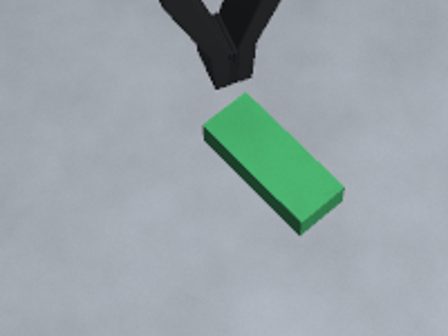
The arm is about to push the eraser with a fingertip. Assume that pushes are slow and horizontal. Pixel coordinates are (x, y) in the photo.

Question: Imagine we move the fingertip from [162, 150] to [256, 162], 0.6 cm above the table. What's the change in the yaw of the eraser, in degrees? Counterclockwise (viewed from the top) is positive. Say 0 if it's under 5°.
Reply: -19
